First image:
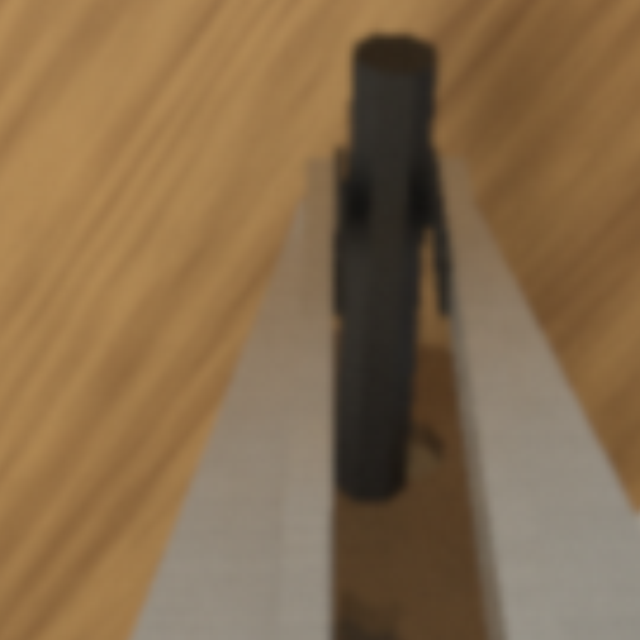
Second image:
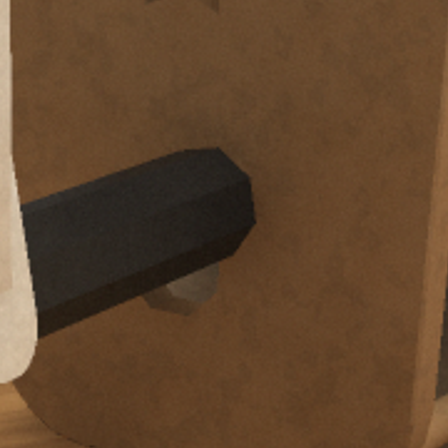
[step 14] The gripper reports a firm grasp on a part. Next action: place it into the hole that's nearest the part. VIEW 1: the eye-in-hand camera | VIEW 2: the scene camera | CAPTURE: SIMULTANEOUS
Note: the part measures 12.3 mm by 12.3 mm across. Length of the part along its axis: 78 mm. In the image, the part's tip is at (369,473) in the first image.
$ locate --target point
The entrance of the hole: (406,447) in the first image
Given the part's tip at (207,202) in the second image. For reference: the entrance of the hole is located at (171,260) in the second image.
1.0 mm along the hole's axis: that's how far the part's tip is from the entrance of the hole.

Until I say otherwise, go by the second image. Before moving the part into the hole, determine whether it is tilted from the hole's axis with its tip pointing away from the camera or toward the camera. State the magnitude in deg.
toward, 2°
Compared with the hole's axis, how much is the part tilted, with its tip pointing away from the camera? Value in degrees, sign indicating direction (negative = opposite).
-2
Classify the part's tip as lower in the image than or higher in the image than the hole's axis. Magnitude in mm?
higher, 4.4 mm
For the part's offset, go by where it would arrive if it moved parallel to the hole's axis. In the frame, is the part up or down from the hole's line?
It's up from the line in the frame.
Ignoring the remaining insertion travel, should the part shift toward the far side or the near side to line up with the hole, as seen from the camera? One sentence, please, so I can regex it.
It should shift toward the far side.
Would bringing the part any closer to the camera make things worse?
Yes
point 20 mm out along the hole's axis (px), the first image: (408,352)
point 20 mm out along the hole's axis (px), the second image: (76,302)
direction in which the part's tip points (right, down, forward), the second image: [0.58, -0.33, 0.74]
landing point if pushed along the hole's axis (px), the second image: (211,201)
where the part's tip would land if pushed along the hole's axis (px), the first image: (369,478)
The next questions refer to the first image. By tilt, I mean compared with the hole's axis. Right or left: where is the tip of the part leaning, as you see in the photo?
left
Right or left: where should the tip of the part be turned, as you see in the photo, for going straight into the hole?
right
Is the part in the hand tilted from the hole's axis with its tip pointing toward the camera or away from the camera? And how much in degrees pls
0°
